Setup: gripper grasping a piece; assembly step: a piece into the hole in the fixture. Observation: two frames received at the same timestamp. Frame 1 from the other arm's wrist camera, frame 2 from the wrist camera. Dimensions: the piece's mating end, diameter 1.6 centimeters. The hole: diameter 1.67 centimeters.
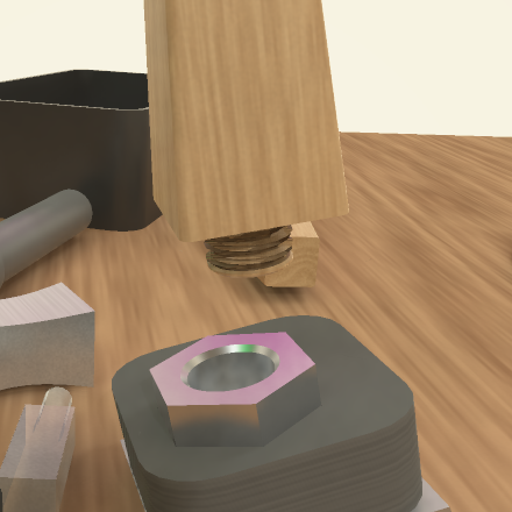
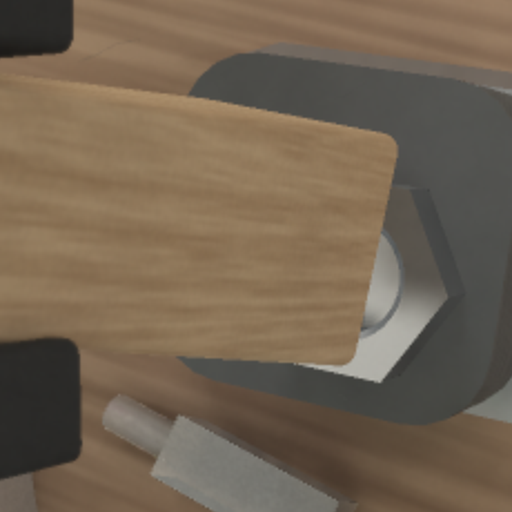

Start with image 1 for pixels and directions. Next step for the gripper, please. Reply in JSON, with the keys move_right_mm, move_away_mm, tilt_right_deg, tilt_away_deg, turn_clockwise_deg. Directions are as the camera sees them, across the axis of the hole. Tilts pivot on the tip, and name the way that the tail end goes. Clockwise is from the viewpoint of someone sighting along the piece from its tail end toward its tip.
{"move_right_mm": -7.1, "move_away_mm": -0.9, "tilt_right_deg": -4, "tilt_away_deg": 2, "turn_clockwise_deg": 0}
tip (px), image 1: (250, 262)
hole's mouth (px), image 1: (229, 366)
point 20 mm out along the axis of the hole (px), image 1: (211, 268)
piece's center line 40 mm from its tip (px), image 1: (230, 32)
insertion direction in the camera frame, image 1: [0.19, 0.91, 0.37]
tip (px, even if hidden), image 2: (299, 232)
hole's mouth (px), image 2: (342, 276)
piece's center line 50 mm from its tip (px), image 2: (116, 215)
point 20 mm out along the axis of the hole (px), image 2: (285, 284)
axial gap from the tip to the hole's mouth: 19 mm
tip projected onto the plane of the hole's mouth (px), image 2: (354, 229)
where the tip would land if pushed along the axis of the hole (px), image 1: (266, 358)
